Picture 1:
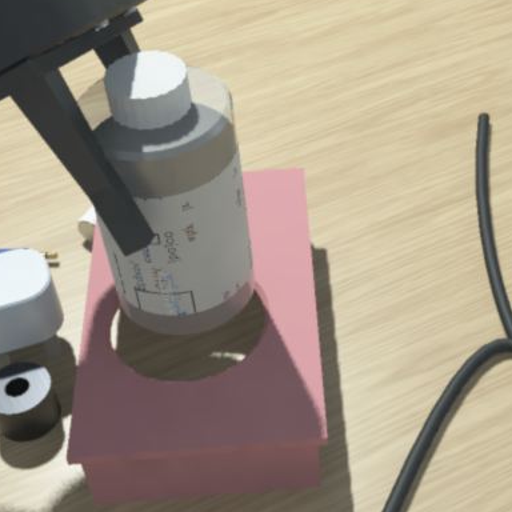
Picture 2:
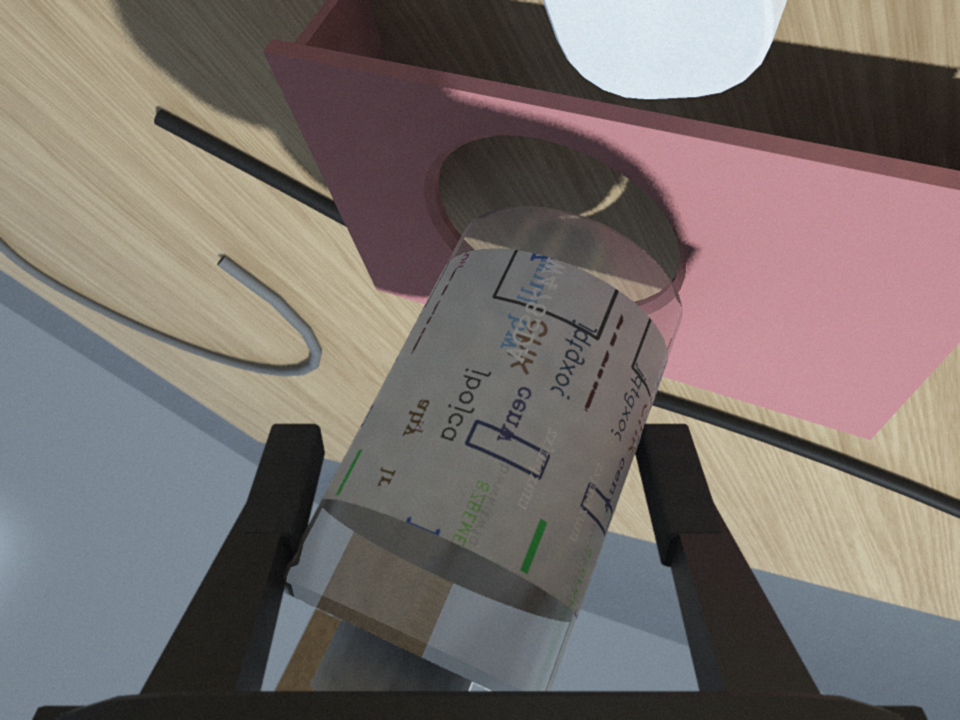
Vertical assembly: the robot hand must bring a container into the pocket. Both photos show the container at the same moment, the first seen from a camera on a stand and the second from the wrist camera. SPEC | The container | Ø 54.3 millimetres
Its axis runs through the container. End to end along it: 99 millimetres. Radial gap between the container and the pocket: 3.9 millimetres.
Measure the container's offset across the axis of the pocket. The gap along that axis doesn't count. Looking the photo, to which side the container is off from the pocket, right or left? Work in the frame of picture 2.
Right

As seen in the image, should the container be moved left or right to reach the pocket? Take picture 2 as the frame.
Left

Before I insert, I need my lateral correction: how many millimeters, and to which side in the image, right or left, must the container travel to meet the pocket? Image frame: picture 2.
8.4 mm, left
